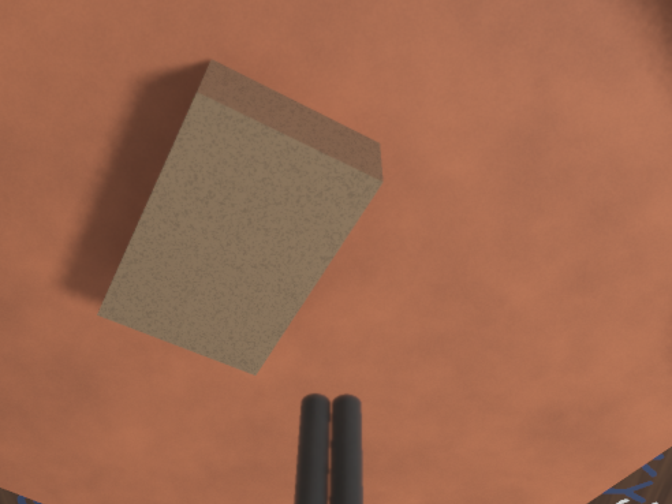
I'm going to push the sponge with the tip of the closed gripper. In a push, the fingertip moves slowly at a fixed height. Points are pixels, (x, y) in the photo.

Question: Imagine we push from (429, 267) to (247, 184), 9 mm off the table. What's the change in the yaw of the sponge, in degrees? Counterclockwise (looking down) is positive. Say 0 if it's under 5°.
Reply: 29
